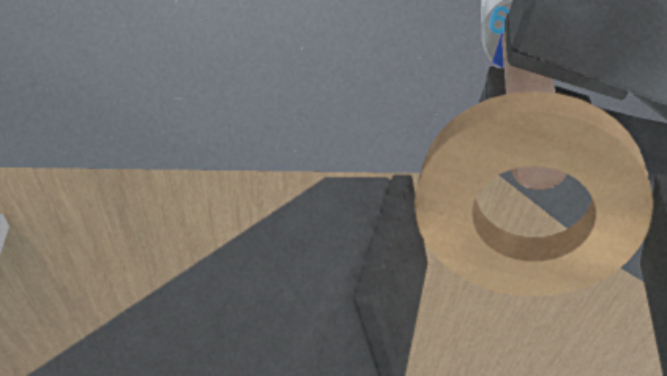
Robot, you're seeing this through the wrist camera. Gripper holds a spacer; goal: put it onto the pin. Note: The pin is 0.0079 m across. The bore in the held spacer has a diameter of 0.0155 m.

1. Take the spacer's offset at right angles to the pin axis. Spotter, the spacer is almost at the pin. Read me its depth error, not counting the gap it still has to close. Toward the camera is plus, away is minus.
-0.9 mm

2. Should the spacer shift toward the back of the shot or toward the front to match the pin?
Toward the front

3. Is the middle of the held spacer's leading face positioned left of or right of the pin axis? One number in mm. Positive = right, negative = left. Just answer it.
-1.3

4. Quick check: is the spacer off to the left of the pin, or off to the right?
It's off to the left.

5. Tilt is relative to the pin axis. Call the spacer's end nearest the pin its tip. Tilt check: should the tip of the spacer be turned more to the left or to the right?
left

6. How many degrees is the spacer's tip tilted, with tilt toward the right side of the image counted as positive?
4°

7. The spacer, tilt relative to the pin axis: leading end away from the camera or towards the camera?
Away

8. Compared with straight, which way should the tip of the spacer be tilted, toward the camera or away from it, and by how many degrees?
Toward the camera, 2°

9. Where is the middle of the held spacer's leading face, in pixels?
[534, 193]

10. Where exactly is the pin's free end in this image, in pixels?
[541, 170]

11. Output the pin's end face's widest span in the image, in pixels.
47 px

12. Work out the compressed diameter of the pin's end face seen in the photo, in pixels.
38 px

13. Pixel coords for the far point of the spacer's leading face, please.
[544, 271]

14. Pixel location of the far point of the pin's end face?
[543, 188]

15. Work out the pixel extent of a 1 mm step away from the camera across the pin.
5.9

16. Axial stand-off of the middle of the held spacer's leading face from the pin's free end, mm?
3.5 mm

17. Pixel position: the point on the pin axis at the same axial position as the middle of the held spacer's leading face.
[543, 186]

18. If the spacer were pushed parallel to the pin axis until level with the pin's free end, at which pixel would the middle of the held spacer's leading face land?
[532, 176]
